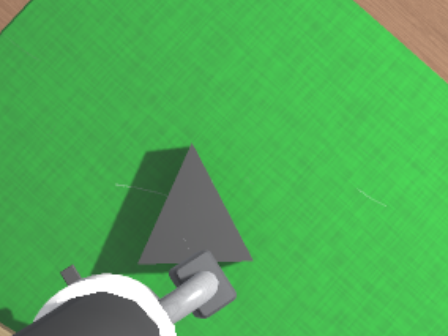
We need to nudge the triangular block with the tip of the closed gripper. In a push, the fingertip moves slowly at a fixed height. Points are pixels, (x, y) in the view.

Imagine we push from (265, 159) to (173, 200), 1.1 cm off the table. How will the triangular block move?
It slides, and turns counterclockwise by about 30° (seen from above).
